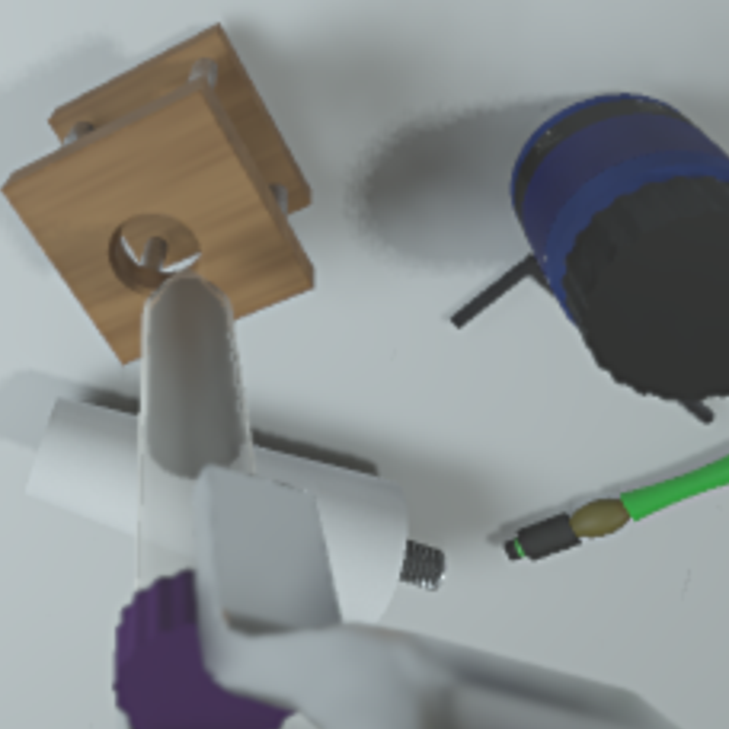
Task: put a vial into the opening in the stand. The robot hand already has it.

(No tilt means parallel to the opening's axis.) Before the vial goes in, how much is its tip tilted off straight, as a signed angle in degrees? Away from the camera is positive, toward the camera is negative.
+3°
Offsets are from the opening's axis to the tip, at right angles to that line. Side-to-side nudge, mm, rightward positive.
-5.5 mm
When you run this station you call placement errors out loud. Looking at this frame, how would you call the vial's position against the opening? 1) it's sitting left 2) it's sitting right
2
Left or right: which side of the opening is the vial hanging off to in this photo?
right
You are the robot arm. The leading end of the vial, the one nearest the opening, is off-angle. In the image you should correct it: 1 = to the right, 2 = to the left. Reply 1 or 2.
1
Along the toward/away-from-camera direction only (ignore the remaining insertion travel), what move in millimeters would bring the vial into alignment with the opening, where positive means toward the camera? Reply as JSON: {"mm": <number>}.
{"mm": -2.2}
